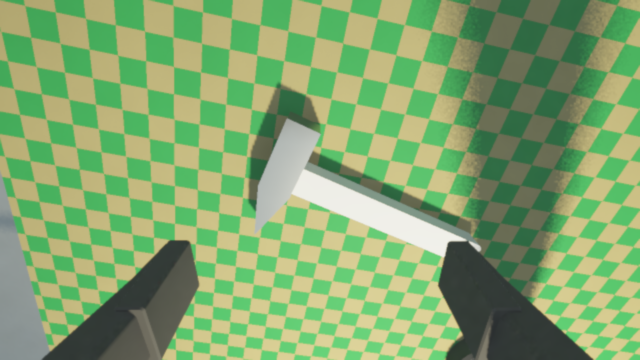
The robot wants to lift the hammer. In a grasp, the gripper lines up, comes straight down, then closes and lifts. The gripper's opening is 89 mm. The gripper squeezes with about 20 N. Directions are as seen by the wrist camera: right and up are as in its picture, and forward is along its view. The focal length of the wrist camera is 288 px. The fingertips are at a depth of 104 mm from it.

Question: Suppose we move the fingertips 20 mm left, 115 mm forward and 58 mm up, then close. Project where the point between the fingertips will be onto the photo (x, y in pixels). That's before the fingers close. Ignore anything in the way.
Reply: [293, 143]

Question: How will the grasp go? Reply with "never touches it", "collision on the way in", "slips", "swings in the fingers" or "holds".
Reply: holds

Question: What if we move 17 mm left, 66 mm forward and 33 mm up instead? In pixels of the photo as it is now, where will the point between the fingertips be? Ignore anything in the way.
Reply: [291, 176]
